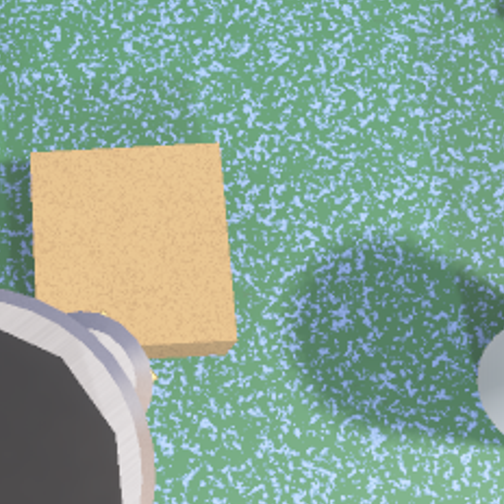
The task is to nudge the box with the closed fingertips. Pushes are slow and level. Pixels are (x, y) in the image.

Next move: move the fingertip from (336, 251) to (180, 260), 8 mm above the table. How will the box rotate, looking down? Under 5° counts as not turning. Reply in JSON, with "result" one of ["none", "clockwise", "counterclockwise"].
{"result": "none"}
